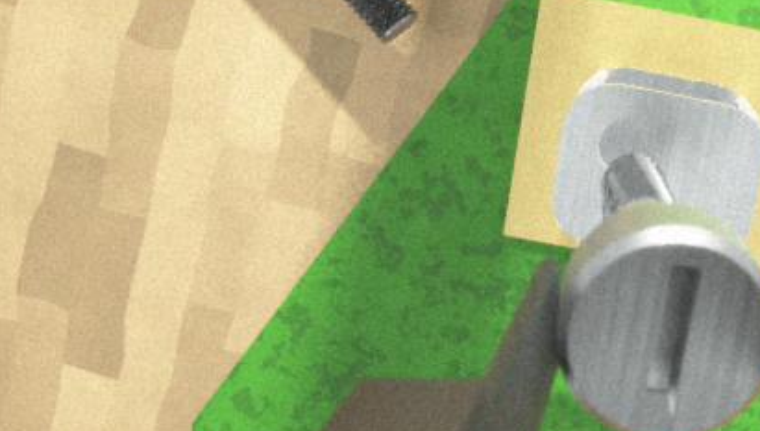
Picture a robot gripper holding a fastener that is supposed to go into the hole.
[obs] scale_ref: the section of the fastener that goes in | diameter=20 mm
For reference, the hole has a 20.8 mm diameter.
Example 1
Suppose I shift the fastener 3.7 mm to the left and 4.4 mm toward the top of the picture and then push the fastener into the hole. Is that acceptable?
No. Swing the fastener's back end 6° to the left, pivoting on its leading end. Then make that move, and guide it straight in.
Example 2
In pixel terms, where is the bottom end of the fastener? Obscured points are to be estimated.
(633, 184)
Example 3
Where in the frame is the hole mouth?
(627, 149)
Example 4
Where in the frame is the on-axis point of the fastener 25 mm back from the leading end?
(637, 202)
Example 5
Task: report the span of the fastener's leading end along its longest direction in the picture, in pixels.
59
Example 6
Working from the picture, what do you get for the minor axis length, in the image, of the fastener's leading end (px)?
57
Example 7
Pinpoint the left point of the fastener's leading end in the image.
(603, 185)
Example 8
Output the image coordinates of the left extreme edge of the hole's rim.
(598, 149)
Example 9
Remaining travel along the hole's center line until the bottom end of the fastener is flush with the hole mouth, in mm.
Unclear when looking along the axis: roughly 20 to 51 mm. A look from the side would help.
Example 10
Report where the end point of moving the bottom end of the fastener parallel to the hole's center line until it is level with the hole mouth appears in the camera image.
(638, 161)
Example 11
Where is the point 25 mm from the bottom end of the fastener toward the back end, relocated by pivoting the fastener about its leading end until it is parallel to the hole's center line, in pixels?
(628, 203)
